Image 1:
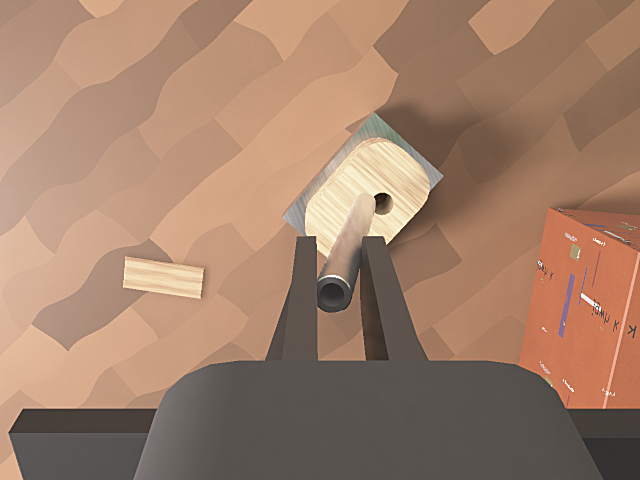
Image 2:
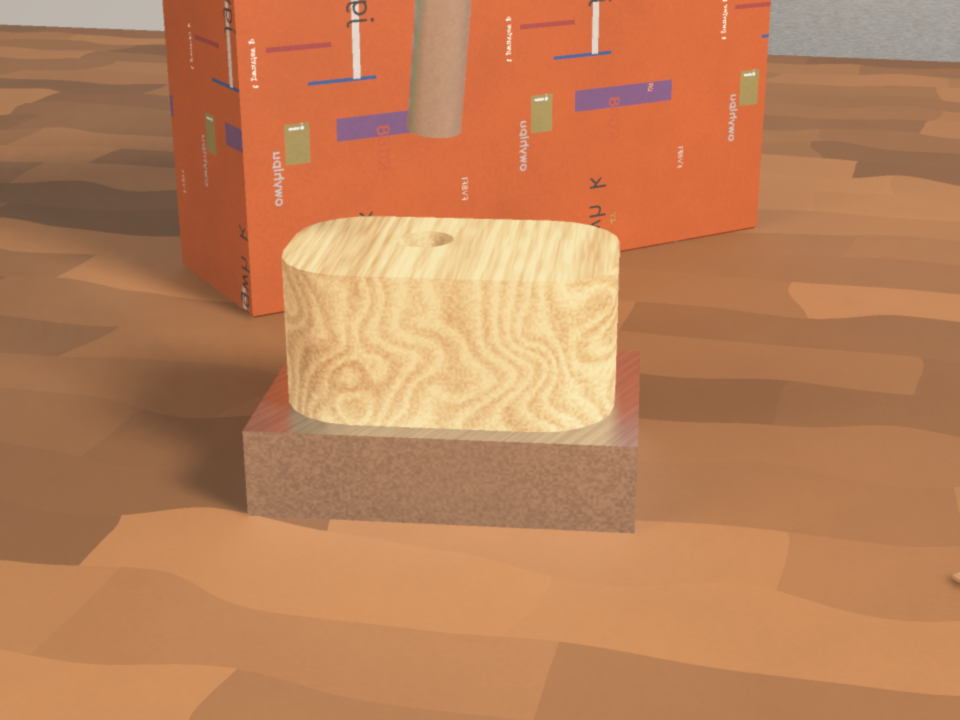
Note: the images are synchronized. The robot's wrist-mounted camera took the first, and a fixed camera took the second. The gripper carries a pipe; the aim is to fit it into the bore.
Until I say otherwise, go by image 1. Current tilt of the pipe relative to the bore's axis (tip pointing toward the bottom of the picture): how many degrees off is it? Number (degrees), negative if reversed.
0

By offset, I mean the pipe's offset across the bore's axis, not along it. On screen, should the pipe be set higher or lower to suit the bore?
lower

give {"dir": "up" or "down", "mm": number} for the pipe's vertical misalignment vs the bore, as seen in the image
{"dir": "up", "mm": 3.5}

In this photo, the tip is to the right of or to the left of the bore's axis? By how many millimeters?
8.3 mm left

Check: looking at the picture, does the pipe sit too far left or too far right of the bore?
Too far left

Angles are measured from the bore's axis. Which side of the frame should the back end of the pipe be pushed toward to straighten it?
Right

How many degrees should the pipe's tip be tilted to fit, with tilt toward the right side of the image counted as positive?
-8°
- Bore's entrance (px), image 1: [382, 203]
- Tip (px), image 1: [364, 203]
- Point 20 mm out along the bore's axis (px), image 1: [388, 213]
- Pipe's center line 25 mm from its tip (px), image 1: [359, 217]
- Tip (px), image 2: [434, 128]
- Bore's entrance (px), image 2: [424, 239]
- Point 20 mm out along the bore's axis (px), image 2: [422, 112]
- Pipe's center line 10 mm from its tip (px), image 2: [438, 62]
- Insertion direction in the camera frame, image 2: [0.00, 0.93, 0.36]
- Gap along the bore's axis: 19.4 mm
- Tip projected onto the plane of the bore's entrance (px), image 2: [435, 255]
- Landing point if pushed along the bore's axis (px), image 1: [360, 195]

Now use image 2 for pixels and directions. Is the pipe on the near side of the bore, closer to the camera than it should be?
Yes

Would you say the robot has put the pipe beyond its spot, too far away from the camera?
No

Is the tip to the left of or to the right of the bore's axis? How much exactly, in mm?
1.6 mm right

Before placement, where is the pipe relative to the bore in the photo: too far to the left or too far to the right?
It's too far to the right.
